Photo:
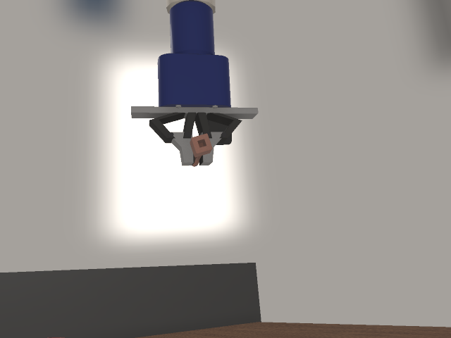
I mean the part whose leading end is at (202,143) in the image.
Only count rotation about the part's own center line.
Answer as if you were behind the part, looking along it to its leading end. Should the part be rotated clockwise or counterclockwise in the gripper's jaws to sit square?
counterclockwise
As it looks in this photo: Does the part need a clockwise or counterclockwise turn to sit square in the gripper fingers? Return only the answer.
clockwise
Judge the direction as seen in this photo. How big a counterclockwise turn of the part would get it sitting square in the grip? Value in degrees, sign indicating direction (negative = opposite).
-16
